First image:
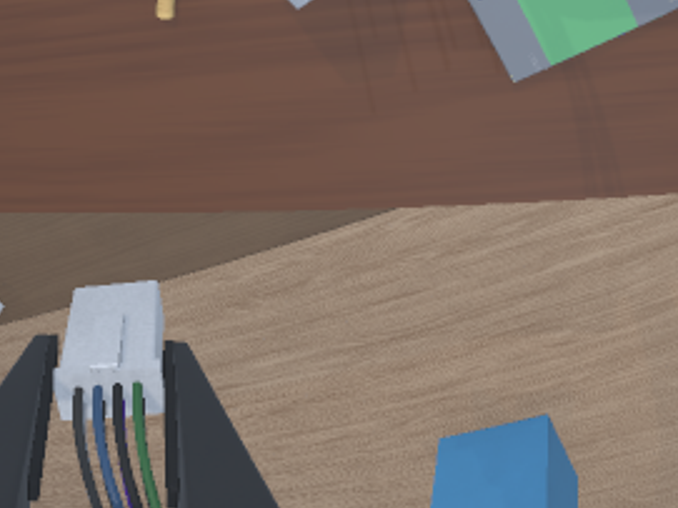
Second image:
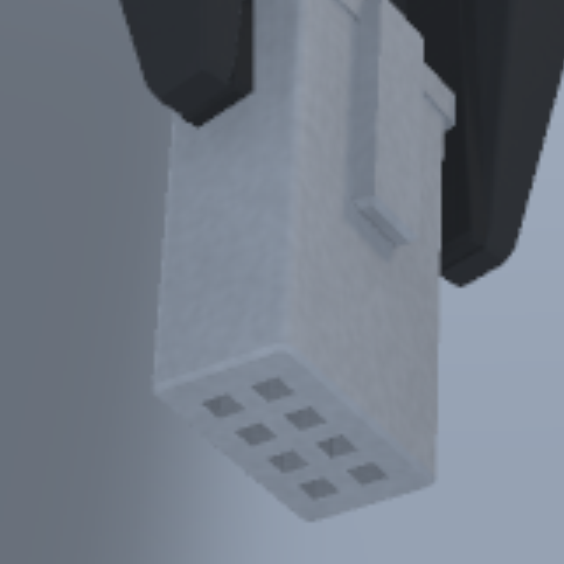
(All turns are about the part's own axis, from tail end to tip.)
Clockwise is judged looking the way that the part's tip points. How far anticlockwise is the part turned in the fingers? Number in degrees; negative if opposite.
+12
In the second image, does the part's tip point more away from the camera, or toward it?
toward
